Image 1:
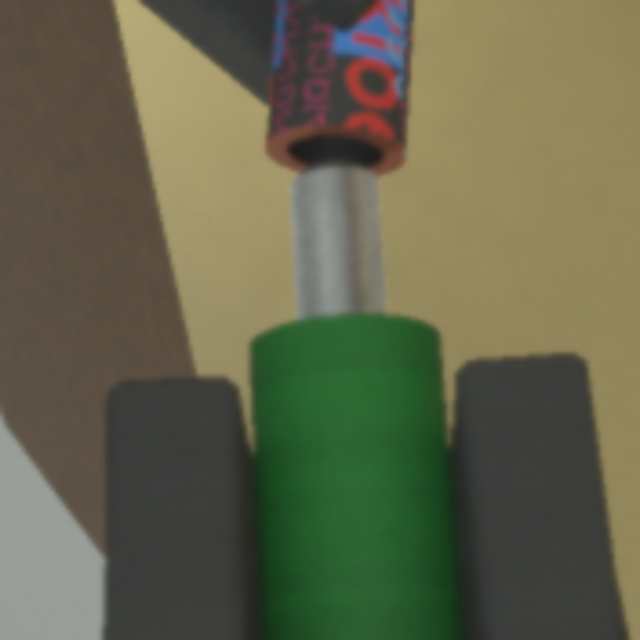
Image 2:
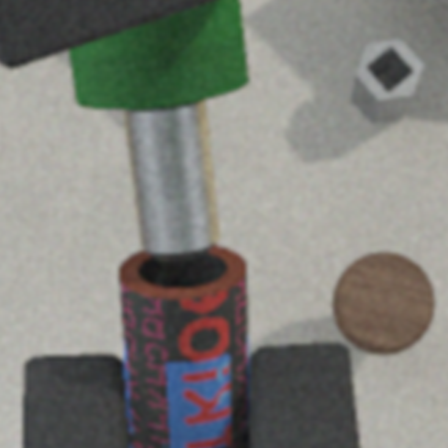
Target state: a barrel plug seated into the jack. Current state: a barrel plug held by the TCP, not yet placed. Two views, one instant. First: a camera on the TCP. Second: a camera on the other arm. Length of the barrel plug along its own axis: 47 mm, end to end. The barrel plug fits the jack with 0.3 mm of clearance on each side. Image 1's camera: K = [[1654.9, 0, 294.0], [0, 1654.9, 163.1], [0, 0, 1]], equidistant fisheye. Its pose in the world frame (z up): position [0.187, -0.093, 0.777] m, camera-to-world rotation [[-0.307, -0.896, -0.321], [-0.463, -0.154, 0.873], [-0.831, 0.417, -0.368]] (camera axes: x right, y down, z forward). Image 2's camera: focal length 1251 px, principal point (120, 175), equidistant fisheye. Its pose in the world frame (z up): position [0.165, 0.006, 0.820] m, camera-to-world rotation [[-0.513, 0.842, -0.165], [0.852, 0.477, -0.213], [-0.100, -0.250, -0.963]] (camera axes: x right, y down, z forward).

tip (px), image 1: (333, 172)
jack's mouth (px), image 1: (335, 152)
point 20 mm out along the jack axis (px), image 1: (310, 472)
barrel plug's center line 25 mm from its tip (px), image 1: (359, 578)
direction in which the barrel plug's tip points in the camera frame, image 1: [-0.05, -0.91, 0.40]
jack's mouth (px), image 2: (182, 269)
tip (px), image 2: (181, 251)
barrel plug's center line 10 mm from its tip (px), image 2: (164, 105)
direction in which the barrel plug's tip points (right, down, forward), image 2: [0.13, 0.96, 0.24]
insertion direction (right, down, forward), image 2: [0.06, 0.93, 0.36]
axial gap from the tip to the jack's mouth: 1.3 mm
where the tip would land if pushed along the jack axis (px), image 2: (182, 269)
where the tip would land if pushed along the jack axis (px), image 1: (335, 152)
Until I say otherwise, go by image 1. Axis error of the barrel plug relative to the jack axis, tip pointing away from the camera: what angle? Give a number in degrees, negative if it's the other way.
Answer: 3
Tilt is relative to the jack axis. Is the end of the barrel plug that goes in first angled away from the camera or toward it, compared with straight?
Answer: away
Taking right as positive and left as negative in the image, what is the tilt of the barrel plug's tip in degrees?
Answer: -7°
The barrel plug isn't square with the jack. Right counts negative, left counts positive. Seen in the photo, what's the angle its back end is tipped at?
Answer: -7°
